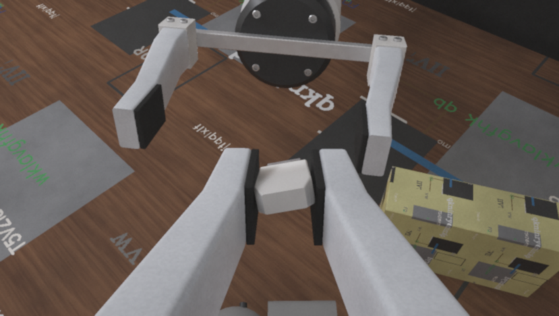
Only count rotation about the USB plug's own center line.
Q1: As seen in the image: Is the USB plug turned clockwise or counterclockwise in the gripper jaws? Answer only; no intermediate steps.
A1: counterclockwise

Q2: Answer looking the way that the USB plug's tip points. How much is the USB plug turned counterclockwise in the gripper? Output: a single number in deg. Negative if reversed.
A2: +10.8
